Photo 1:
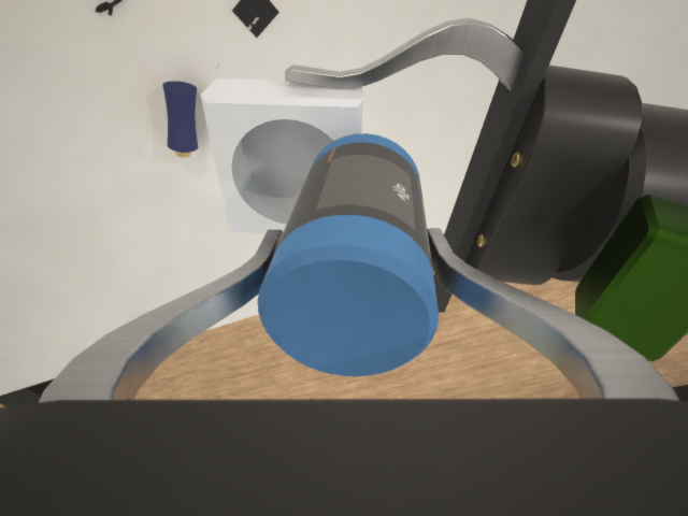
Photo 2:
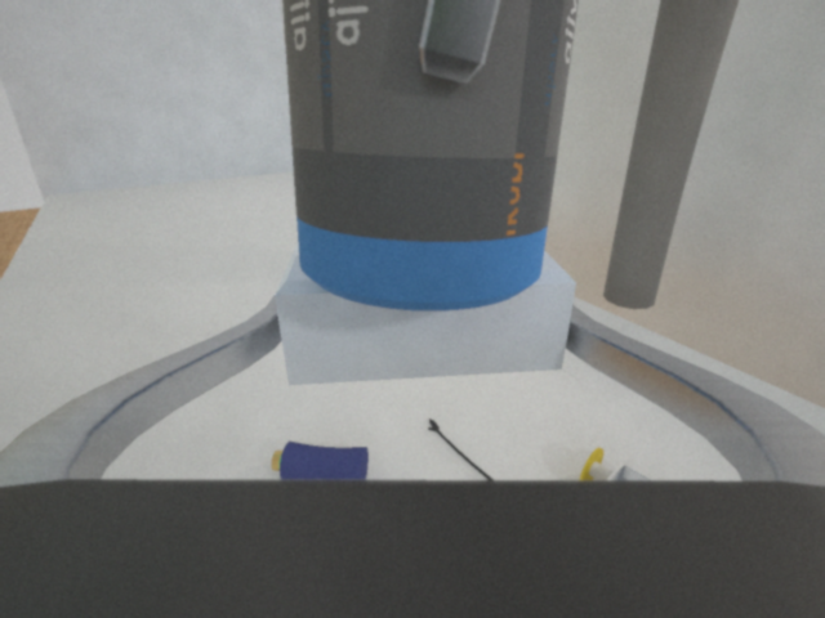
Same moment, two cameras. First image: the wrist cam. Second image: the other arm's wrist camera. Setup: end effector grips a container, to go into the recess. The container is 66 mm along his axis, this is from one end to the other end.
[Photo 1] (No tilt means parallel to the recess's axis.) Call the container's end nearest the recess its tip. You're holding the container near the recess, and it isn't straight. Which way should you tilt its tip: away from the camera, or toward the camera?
toward
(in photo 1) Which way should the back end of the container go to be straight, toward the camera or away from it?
Away from the camera, by 2°.
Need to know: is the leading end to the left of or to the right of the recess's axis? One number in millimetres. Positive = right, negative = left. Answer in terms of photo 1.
26
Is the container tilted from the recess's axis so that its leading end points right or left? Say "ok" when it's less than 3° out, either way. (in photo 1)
Right
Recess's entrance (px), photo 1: [290, 177]
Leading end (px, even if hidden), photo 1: [363, 186]
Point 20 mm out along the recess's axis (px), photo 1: [282, 207]
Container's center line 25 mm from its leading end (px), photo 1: [358, 224]
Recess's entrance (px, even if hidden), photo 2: [416, 235]
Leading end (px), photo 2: [420, 271]
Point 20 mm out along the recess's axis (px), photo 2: [415, 141]
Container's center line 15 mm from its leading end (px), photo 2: [423, 179]
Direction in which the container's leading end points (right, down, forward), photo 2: [-0.03, 0.93, 0.36]
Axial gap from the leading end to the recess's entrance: 2 mm
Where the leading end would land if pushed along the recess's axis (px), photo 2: [420, 283]
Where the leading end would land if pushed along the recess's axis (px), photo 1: [363, 183]
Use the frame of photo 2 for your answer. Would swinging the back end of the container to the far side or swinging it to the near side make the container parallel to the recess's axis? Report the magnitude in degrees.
5° to the near side
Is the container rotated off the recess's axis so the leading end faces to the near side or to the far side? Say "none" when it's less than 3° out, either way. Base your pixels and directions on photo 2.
Near side
